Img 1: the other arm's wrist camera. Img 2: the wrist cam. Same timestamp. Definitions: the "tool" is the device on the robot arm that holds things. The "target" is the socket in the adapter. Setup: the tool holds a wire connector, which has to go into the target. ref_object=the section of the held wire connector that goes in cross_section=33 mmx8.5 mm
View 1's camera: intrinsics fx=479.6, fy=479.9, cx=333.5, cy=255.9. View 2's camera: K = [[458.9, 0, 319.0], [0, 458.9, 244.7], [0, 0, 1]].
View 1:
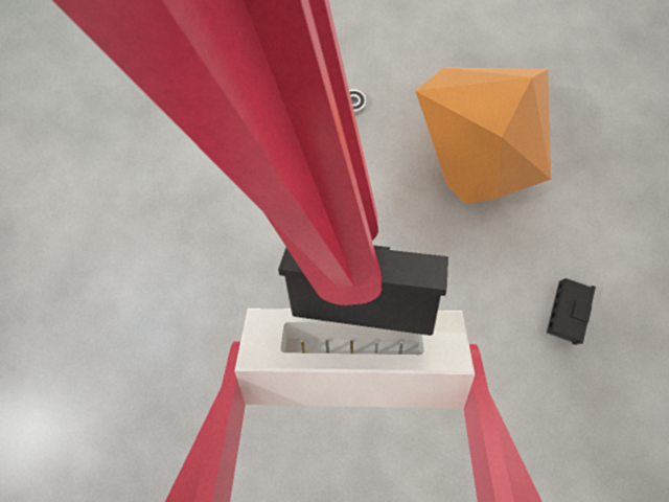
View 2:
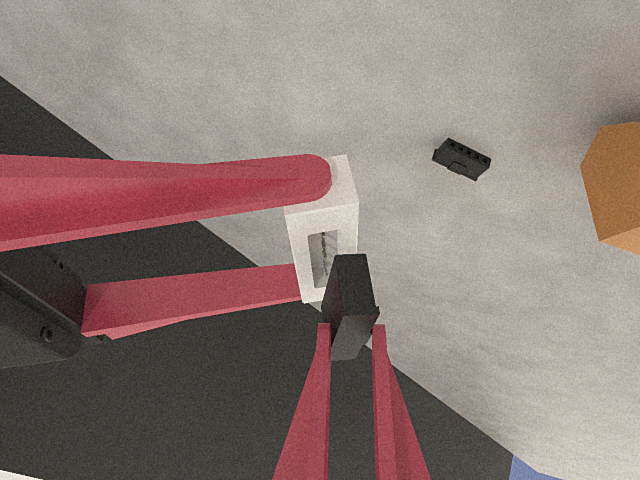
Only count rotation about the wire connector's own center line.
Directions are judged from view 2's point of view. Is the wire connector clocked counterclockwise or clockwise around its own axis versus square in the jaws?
clockwise

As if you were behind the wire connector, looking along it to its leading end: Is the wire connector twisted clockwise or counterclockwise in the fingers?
clockwise

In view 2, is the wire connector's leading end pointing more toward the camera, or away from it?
away
